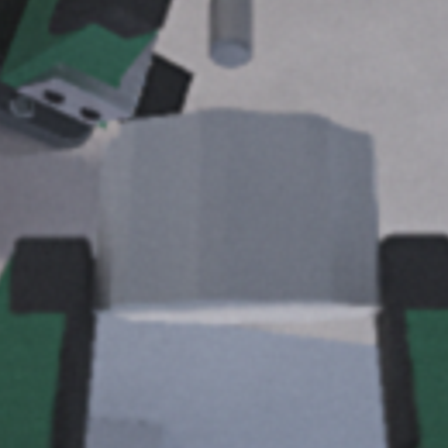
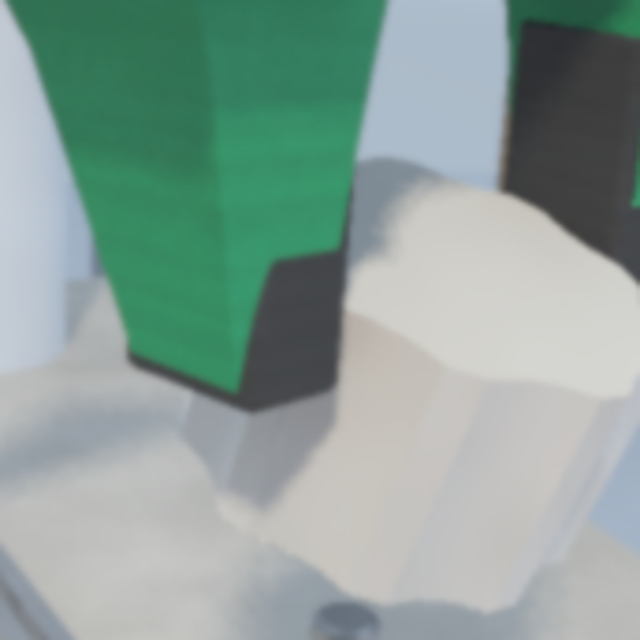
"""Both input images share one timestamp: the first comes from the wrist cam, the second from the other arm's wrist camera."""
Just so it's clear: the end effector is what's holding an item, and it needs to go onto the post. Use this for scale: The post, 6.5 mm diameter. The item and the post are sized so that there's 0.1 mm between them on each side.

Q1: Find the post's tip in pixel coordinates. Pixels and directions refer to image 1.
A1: (231, 57)
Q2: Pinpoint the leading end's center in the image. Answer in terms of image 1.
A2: (240, 146)
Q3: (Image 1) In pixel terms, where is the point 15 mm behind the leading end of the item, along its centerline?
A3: (239, 260)
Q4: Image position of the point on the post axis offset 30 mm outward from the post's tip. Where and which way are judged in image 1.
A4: (230, 248)
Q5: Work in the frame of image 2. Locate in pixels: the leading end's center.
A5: (378, 469)
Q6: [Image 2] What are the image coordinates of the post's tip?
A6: (347, 615)
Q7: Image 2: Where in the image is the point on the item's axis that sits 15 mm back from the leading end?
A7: (437, 328)
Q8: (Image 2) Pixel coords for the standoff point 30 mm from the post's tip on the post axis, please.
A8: (376, 298)
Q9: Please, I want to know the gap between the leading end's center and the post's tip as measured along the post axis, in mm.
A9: 14.5
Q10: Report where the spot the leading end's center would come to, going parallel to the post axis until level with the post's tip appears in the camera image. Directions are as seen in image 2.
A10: (363, 614)
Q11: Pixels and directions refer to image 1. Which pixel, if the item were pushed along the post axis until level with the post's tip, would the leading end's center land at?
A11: (239, 61)
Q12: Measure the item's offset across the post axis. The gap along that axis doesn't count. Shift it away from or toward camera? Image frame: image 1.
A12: Toward
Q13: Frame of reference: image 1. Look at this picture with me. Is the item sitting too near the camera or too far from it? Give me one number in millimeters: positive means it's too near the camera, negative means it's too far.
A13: -0.9 mm
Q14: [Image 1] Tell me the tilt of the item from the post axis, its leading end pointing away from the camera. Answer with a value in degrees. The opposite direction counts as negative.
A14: -19
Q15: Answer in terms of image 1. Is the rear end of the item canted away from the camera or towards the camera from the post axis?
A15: away
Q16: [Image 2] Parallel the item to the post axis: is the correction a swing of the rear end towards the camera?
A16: no
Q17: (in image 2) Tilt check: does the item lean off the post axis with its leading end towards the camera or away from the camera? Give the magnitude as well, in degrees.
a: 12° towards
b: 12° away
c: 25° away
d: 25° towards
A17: b
